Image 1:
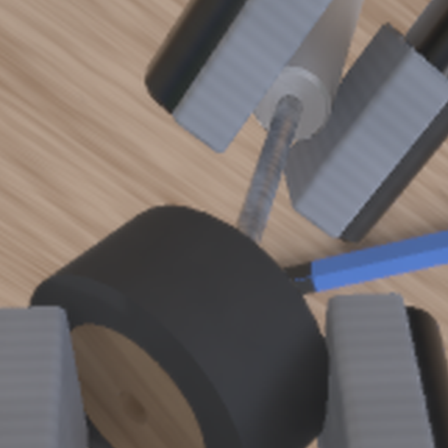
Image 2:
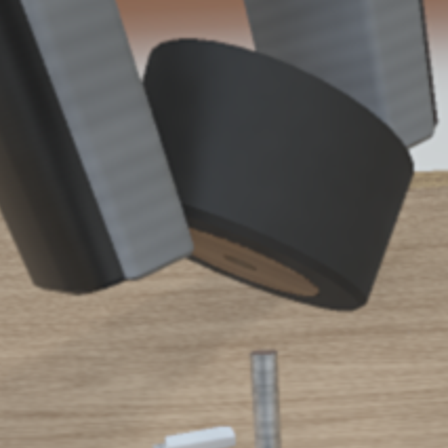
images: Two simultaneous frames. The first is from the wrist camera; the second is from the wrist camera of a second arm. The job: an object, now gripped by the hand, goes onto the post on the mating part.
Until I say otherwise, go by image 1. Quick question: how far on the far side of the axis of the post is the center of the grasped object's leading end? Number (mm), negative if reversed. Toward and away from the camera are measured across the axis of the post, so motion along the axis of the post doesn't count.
3.7
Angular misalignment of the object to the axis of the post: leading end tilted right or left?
Right
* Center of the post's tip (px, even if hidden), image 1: (242, 249)
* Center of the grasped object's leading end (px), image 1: (224, 331)
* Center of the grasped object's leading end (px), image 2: (239, 262)
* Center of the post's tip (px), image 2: (263, 352)
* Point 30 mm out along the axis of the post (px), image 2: (247, 38)
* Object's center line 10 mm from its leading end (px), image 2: (268, 172)
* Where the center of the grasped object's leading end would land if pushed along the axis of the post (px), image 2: (244, 348)
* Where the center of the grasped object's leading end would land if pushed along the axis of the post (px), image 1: (243, 275)
